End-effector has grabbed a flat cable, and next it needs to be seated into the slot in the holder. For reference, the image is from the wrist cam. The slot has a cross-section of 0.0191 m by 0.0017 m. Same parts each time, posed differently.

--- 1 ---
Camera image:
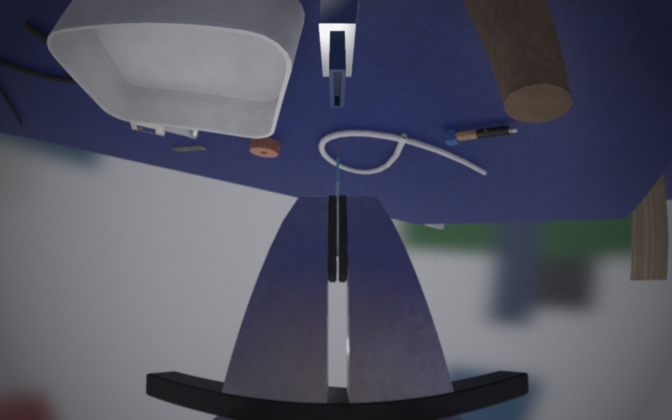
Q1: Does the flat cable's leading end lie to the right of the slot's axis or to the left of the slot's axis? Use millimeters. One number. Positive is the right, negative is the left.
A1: 0.0

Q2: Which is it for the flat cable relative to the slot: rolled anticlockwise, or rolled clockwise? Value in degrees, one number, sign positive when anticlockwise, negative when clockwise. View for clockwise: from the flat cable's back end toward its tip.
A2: 0

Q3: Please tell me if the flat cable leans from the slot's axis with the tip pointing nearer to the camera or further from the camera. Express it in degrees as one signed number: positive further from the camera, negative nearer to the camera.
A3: 0

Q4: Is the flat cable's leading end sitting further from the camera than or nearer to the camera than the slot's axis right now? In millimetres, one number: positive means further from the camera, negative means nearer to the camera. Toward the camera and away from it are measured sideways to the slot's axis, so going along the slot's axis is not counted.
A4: 0.0
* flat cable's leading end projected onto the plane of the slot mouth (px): (337, 90)
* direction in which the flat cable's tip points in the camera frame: [0.00, -0.99, 0.14]
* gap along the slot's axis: 21.4 mm

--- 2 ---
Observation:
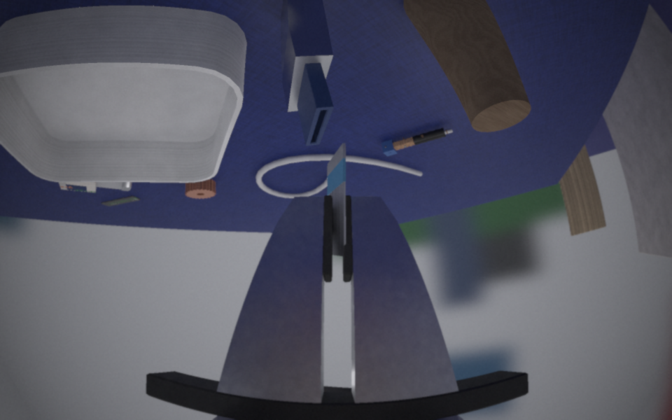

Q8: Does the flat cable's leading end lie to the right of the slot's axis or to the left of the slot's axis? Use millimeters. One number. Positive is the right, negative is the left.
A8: +2.9

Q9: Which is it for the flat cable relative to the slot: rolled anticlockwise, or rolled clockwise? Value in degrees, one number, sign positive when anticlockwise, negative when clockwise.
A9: 0

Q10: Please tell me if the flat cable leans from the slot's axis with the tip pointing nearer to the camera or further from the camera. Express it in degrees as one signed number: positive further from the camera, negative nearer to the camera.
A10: -1
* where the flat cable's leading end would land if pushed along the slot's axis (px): (327, 126)
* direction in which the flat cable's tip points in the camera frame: [0.00, -0.99, 0.14]
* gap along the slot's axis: 9.5 mm

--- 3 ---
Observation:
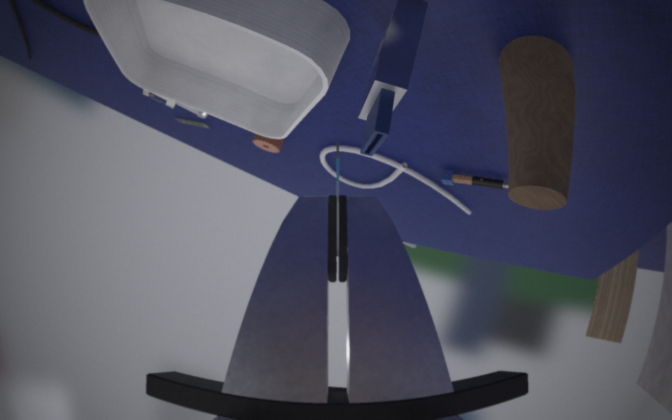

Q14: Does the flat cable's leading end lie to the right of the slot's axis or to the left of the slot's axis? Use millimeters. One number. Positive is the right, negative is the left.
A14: -10.1

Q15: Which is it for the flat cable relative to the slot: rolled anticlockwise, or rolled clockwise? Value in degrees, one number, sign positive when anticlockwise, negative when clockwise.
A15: +7

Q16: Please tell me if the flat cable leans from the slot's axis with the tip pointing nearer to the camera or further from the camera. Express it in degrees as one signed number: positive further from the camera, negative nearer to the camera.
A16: 0

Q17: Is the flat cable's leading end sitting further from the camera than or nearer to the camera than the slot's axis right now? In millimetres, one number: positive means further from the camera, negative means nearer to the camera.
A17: -13.0
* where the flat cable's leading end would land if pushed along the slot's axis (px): (344, 122)
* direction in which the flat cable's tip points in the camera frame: [0.00, -0.99, 0.14]
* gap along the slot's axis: 10.6 mm

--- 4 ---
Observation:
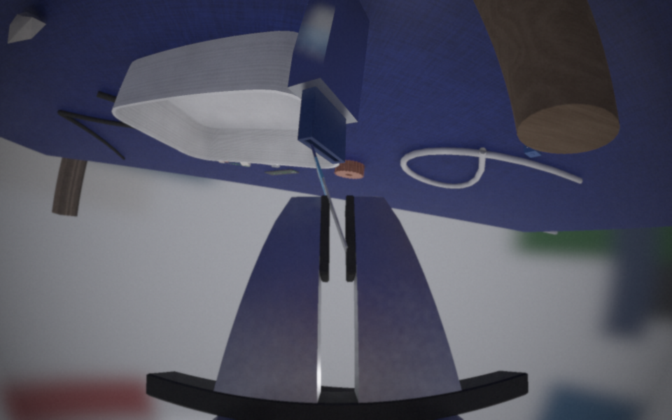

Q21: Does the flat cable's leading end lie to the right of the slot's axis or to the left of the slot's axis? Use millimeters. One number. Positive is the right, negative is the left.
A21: -2.3

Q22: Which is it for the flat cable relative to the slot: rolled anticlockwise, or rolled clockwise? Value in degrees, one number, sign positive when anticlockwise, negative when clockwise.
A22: -23

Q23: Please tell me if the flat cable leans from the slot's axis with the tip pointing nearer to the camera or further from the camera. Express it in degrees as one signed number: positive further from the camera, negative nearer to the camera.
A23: +11

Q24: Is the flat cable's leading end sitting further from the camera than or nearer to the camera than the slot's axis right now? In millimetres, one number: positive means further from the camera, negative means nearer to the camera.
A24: -1.4
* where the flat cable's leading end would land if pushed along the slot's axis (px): (316, 150)
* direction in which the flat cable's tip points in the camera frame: [-0.31, -0.90, 0.29]
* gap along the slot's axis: 3.2 mm

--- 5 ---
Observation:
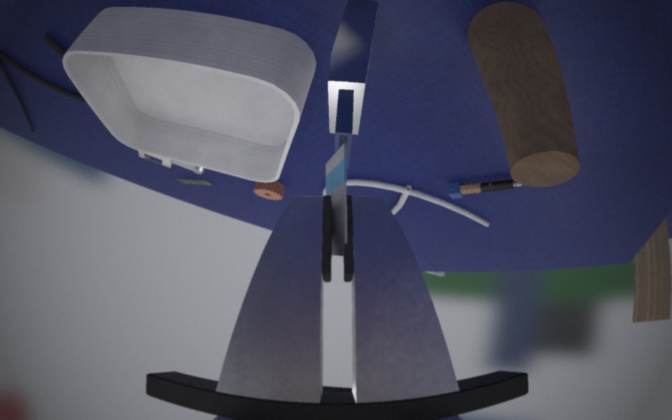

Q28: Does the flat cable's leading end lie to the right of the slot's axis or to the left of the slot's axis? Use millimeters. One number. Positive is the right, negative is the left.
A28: -2.1

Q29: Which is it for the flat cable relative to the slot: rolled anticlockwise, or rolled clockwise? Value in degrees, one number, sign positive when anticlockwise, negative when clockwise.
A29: -16

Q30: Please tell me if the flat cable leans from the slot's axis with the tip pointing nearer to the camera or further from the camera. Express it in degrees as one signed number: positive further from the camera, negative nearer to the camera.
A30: -9

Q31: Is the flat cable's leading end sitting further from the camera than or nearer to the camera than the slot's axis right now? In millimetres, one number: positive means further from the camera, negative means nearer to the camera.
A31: -5.2
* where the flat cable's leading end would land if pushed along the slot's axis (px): (335, 143)
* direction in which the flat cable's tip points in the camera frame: [0.00, -0.99, 0.14]
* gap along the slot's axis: 3.7 mm

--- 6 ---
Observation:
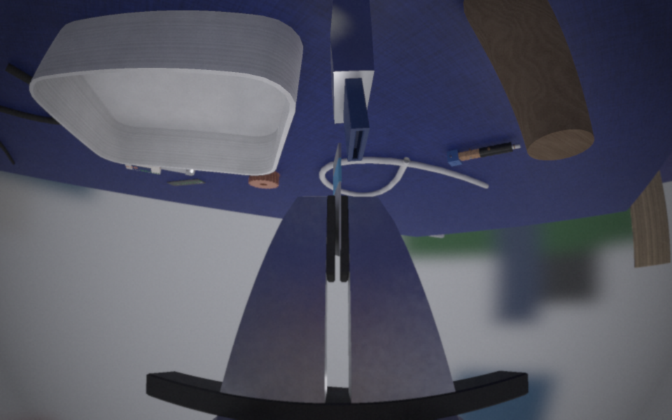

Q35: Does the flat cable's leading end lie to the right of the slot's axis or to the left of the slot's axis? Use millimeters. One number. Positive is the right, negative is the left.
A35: -6.0

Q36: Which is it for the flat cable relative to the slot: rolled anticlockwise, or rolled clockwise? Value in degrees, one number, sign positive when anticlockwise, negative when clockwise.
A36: -5

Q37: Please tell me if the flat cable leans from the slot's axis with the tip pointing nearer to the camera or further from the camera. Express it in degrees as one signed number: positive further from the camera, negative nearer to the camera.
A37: -3
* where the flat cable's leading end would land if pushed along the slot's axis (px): (336, 148)
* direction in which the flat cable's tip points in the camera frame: [0.00, -0.99, 0.14]
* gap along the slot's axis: 1.8 mm

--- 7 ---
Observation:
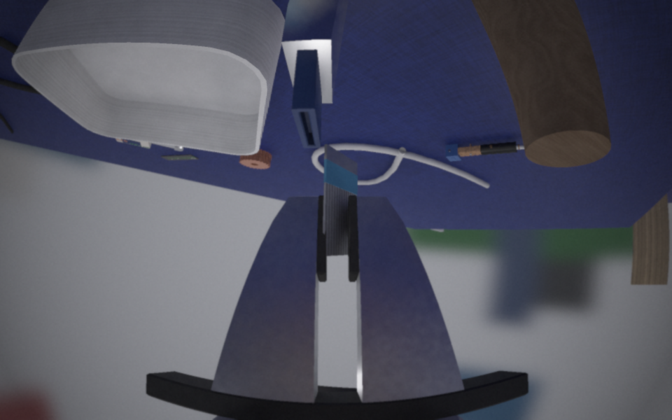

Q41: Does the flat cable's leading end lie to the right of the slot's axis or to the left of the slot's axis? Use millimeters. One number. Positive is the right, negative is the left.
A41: +9.0

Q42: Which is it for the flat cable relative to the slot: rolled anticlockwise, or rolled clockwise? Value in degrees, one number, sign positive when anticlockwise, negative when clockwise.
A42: +30

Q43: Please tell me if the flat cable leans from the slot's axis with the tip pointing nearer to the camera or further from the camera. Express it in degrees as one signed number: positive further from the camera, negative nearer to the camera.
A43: 0

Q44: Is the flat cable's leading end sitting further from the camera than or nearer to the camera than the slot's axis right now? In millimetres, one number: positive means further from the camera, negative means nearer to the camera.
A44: +12.8
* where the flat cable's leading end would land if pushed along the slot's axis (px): (342, 150)
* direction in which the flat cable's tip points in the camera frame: [0.02, -0.99, 0.13]
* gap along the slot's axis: 1.2 mm

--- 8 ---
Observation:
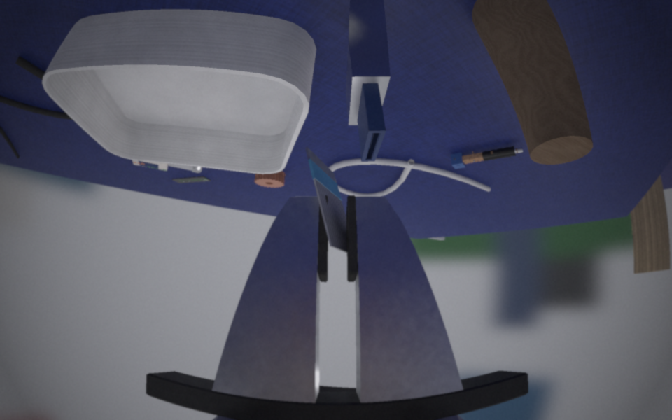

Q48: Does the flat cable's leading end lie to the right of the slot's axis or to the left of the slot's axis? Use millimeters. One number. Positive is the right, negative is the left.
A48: -15.5

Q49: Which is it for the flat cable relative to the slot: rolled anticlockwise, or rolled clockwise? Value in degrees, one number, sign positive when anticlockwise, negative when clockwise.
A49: +22

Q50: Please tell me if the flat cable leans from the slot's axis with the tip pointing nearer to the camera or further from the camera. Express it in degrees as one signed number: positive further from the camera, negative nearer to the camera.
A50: +11

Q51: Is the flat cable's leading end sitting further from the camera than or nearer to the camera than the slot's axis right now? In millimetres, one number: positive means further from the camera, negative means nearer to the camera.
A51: -1.1
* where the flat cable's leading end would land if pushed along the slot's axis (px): (320, 150)
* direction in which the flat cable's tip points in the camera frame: [-0.24, -0.89, 0.39]
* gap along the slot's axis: 3.7 mm
